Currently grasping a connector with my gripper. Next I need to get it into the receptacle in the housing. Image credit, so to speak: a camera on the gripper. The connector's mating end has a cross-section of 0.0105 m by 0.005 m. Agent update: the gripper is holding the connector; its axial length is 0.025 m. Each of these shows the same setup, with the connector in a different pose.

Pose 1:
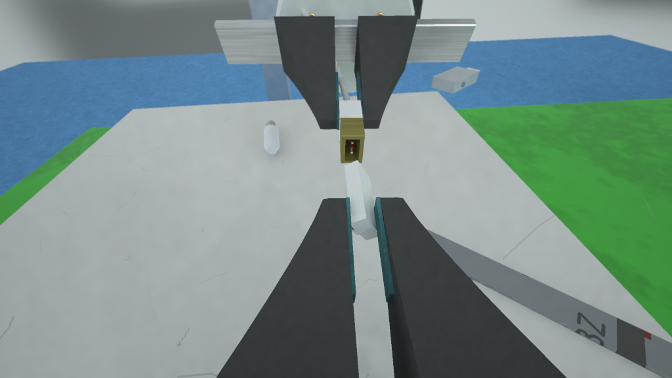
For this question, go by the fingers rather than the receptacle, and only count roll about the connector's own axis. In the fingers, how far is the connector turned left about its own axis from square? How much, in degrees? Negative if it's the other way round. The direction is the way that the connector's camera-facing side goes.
30
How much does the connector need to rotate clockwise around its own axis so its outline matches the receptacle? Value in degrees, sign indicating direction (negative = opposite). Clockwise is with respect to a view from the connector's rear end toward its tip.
30
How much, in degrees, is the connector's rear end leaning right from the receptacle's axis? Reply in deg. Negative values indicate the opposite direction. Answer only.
2
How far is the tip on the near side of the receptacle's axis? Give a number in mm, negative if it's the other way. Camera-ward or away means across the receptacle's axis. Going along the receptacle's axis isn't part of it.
-0.9
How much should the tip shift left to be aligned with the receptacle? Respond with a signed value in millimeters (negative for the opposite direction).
1.2
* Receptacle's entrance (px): [352, 150]
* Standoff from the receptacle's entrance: 10.1 mm

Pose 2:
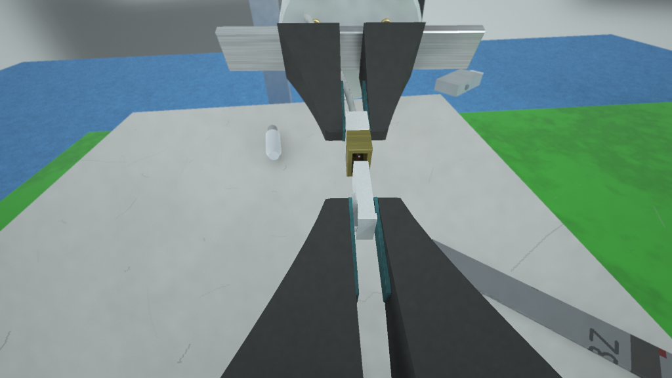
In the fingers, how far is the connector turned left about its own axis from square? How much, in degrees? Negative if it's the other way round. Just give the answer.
0
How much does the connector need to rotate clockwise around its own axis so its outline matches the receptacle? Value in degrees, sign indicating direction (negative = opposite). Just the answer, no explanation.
0
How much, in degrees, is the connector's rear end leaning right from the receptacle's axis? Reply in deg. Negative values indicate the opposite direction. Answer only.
0
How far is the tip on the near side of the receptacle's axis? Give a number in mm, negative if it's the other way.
0.0
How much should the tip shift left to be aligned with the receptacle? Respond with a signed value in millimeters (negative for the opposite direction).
0.0
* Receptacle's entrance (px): [359, 164]
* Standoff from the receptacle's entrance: 3.4 mm

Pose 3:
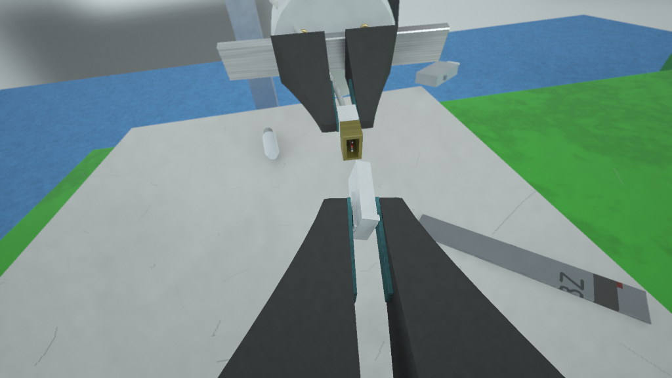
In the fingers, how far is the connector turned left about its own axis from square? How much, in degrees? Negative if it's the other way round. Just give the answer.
-13
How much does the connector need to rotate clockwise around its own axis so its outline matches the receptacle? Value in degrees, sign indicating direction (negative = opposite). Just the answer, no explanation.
-16
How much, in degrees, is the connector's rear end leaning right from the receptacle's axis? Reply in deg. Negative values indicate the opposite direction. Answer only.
-5
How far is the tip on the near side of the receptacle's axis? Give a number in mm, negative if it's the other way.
9.7
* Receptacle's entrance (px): [352, 148]
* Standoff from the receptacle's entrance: 22.6 mm

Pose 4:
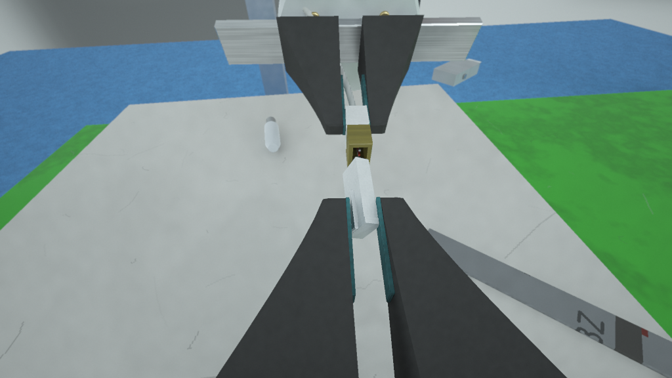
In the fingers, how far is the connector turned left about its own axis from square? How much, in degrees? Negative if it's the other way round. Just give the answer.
-23
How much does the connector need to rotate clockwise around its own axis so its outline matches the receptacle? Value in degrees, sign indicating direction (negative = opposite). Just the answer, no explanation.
-23
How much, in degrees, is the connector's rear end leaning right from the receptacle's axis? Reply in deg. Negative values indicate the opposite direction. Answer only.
1
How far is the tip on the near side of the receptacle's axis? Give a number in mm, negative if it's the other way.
3.8
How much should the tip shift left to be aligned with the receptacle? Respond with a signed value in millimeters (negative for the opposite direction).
-2.0
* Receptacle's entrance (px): [359, 157]
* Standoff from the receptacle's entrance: 7.4 mm

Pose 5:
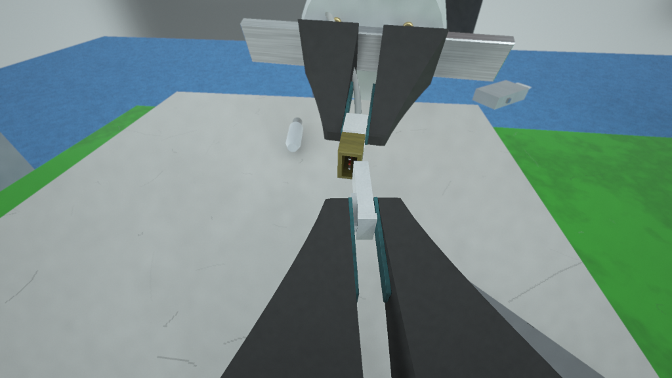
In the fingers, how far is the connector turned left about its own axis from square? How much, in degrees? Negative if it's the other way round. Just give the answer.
0
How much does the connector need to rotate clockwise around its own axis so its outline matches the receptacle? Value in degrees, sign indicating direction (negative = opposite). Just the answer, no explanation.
0
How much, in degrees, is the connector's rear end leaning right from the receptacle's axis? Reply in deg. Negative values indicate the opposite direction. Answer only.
11
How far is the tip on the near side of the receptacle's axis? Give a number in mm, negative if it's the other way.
0.7
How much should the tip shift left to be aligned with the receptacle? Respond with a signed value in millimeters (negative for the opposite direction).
4.1
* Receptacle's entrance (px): [349, 167]
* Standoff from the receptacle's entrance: 1.6 mm
